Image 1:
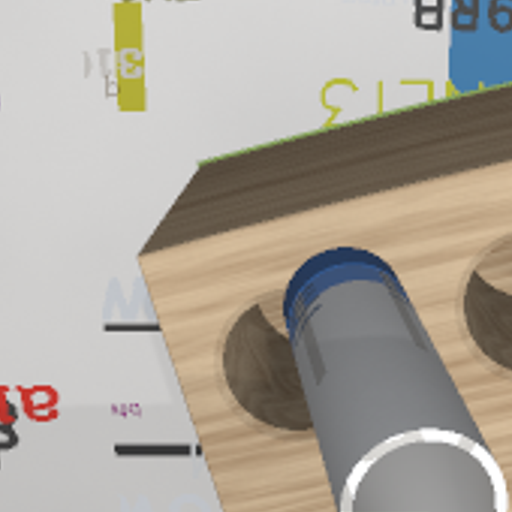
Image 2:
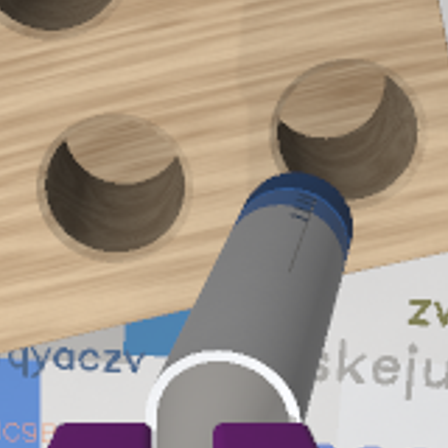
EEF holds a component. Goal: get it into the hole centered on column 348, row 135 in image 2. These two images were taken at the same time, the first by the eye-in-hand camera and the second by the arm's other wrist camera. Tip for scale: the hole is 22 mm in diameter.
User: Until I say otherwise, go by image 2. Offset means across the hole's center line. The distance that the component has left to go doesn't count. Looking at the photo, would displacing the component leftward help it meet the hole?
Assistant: No
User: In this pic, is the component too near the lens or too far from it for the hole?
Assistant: Too far
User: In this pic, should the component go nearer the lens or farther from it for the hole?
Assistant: Nearer
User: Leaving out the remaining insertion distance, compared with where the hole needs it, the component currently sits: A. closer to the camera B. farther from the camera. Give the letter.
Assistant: B
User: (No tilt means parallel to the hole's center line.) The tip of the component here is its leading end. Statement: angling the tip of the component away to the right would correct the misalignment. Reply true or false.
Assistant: false
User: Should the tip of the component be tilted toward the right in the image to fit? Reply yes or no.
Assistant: no
